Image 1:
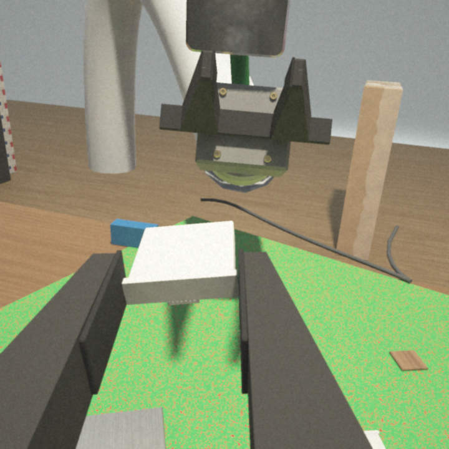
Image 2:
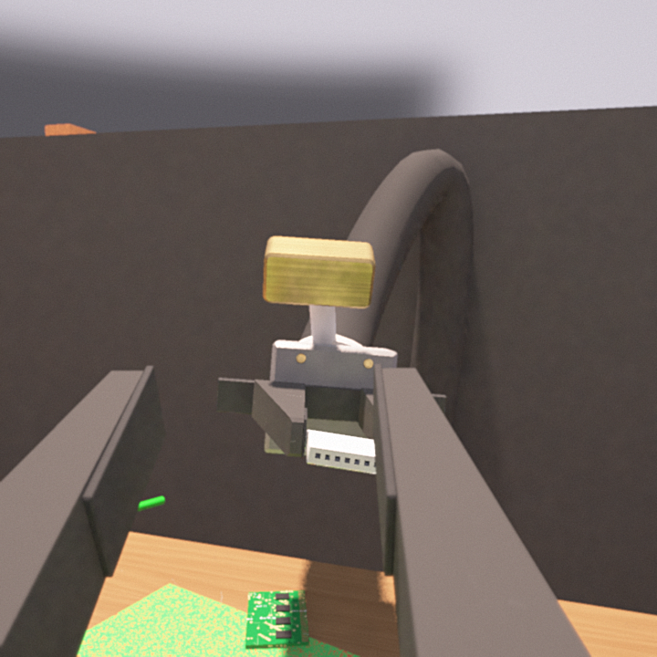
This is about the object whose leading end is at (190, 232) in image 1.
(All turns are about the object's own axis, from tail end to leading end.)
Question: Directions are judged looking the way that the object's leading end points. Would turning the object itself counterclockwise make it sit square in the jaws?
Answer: No

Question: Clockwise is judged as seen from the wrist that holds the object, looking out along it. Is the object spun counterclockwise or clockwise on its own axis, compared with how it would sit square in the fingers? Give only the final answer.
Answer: Counterclockwise

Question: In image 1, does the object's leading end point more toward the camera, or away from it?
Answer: Away
